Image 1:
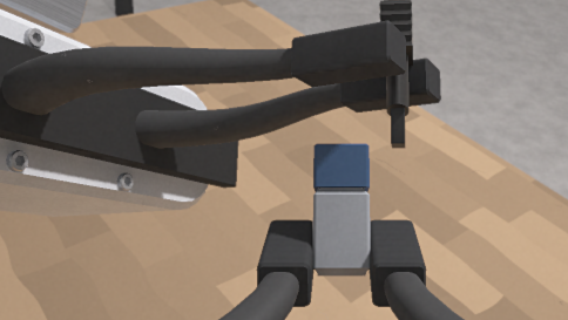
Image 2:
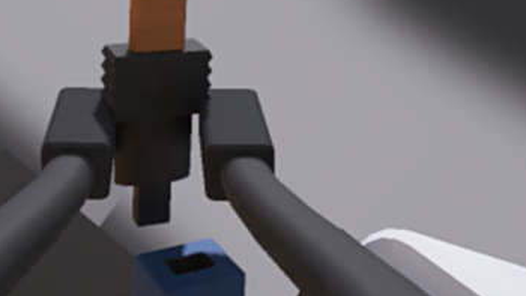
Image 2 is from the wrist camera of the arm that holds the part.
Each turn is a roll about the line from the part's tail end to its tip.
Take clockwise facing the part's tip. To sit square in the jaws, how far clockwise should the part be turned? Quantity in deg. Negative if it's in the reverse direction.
-19.6
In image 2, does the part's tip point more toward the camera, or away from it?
Away
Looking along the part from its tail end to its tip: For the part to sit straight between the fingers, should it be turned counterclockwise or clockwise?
Clockwise
